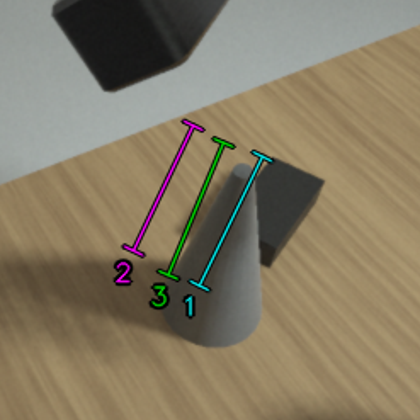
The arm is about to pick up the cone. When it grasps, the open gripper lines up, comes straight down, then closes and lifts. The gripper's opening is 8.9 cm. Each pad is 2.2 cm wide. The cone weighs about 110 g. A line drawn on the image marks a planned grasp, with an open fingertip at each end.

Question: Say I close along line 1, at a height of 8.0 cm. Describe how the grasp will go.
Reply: It's held firmly, and lifts cleanly.
